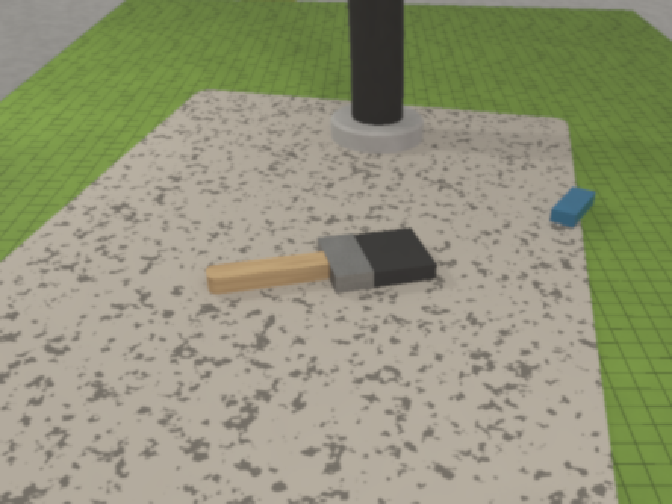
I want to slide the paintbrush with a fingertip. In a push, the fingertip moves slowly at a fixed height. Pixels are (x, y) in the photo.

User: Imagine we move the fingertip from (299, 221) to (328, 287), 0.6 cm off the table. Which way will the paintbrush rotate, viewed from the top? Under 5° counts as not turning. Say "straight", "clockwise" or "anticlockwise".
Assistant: anticlockwise

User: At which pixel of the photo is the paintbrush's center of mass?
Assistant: (340, 262)
